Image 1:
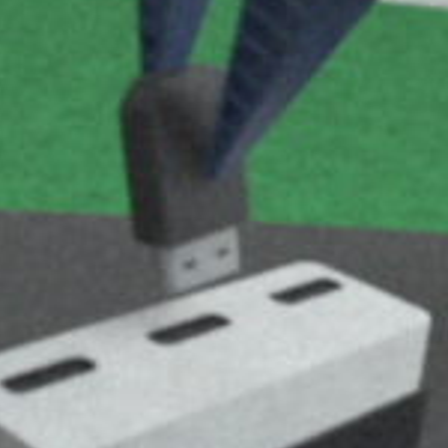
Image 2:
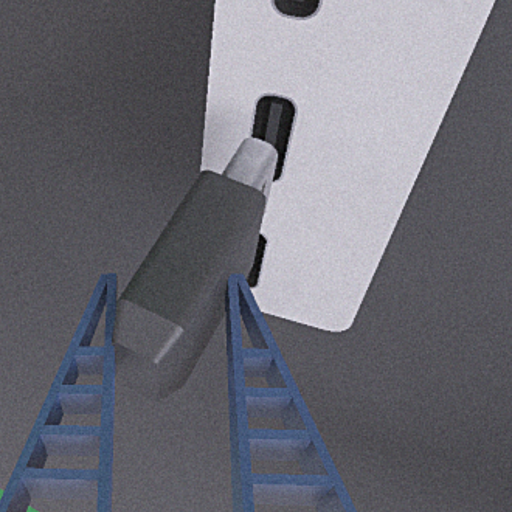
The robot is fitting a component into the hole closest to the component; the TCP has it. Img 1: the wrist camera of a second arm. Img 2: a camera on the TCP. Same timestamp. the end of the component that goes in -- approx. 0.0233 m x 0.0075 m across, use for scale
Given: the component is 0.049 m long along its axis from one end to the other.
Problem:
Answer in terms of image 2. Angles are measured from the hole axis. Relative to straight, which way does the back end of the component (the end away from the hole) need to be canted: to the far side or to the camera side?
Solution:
Camera side
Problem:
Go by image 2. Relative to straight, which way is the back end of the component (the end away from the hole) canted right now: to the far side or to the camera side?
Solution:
Far side
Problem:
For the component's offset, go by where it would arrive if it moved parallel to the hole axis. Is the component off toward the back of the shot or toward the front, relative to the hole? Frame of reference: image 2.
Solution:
Toward the front
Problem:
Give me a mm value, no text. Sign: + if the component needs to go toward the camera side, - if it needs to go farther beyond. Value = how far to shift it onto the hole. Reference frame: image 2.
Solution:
-1.2
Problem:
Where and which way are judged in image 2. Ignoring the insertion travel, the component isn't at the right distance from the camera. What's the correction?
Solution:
Move it farther from the camera.
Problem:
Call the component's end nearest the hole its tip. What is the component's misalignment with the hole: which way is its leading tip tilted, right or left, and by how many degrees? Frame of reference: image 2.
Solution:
Right, 8.6 degrees
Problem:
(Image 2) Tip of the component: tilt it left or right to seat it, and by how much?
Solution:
Left by 8.6°
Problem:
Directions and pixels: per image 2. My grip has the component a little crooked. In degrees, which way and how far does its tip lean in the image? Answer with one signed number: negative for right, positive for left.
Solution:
-8.6°
